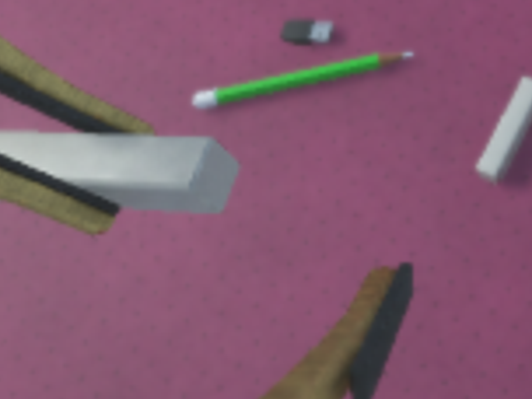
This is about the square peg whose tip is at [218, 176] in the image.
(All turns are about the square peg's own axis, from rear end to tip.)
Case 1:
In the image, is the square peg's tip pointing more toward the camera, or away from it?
toward
